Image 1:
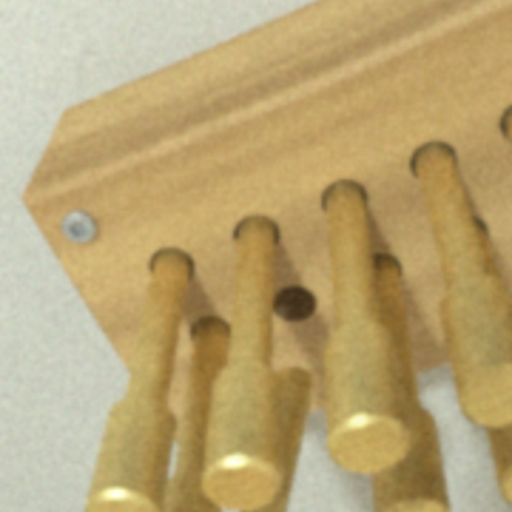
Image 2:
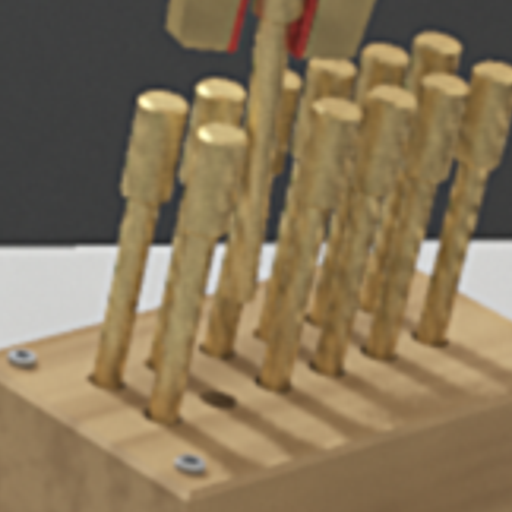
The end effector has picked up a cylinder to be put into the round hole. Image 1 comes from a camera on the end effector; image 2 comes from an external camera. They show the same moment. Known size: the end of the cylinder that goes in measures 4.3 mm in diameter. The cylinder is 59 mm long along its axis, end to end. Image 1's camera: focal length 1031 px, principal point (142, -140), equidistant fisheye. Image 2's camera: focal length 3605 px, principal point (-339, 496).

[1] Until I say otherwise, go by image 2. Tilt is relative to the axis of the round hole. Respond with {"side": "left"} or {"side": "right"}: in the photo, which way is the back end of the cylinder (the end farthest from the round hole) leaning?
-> {"side": "left"}
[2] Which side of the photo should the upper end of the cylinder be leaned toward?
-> The right.
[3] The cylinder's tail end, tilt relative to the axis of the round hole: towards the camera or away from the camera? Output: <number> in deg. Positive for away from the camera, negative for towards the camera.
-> -11.7
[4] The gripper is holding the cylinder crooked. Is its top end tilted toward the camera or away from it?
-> toward
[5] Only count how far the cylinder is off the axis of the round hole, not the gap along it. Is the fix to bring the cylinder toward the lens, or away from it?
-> Toward the lens, 0.7 mm.
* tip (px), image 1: (295, 380)
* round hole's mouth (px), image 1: (294, 304)
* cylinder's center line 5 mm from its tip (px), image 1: (287, 413)
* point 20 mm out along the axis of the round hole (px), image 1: (295, 409)
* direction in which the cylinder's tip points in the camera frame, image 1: [0.27, -0.32, 0.91]
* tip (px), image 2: (240, 294)
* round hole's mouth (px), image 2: (219, 400)
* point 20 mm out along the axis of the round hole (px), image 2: (248, 270)
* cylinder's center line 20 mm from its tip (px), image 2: (255, 173)
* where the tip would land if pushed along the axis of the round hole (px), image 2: (217, 397)
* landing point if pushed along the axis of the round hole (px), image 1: (294, 299)
